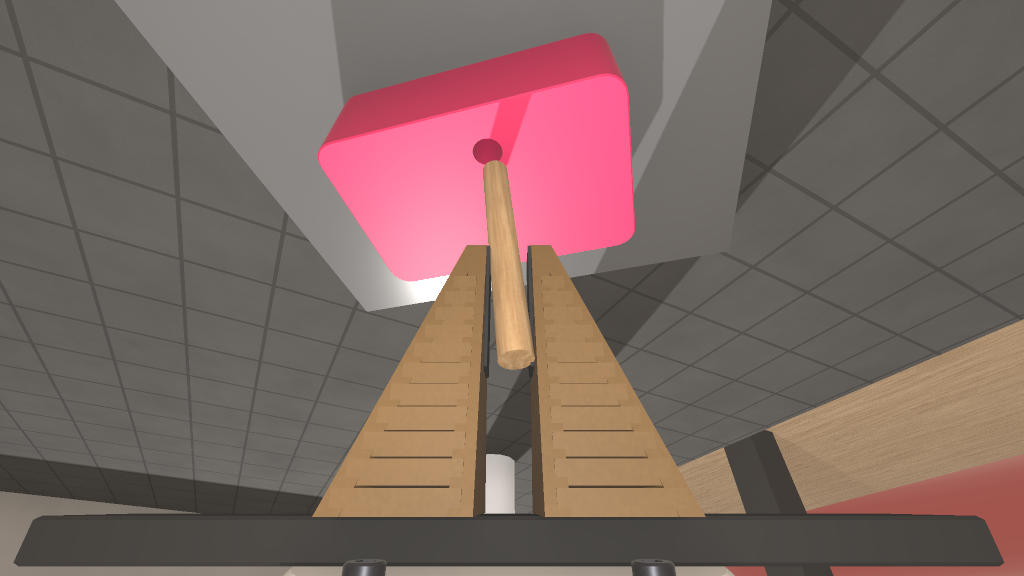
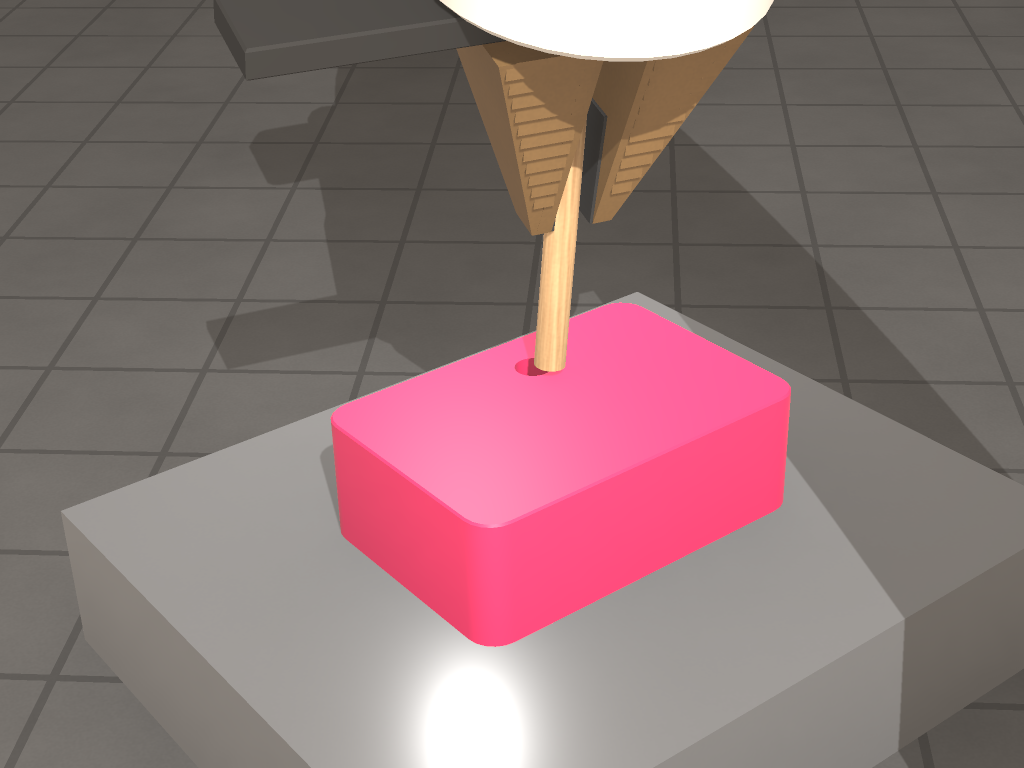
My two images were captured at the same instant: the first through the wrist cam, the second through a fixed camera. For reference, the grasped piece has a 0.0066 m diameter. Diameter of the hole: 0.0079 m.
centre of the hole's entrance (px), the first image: (487, 152)
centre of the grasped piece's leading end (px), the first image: (494, 171)
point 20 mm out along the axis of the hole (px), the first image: (484, 198)
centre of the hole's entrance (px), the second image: (533, 366)
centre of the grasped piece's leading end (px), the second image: (549, 364)
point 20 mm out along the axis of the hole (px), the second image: (531, 281)
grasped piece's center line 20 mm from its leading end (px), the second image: (556, 277)
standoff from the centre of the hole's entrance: 2 mm
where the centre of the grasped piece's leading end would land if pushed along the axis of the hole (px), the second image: (549, 373)
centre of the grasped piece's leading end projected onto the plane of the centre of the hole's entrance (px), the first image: (495, 166)
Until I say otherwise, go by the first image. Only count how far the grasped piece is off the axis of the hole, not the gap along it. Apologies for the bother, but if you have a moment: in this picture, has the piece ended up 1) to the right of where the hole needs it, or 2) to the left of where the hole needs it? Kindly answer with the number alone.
1
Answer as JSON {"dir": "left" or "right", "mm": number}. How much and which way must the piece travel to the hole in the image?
{"dir": "left", "mm": 2}
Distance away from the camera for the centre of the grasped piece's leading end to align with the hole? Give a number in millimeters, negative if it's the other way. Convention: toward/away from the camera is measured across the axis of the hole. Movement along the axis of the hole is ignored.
-4
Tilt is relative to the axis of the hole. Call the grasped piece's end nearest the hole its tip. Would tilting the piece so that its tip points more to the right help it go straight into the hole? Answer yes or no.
yes
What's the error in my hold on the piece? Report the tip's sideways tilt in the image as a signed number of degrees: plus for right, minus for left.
-5.0°
